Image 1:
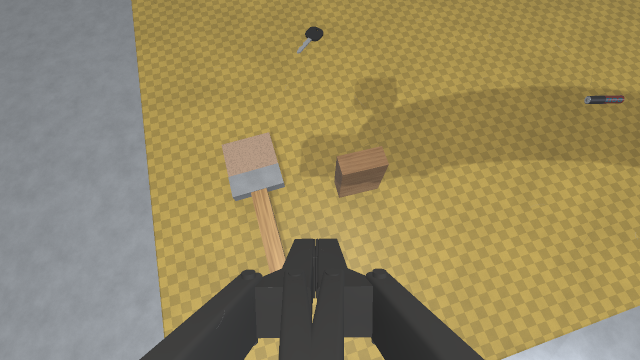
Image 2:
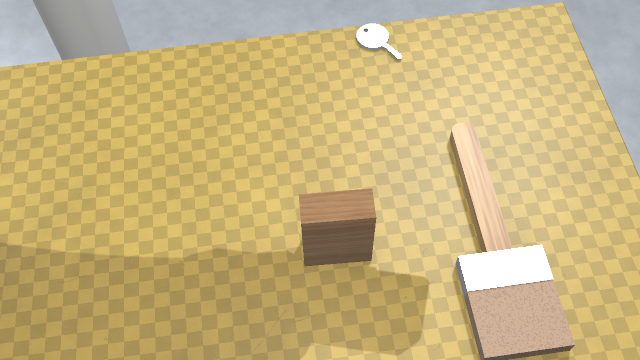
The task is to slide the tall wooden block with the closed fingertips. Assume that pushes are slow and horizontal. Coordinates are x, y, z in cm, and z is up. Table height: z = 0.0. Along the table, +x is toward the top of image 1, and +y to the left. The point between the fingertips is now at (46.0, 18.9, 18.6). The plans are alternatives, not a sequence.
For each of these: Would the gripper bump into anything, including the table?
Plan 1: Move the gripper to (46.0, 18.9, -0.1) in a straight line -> Yes.
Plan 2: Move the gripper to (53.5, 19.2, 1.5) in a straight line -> No.
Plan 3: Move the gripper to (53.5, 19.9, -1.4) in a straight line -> Yes.
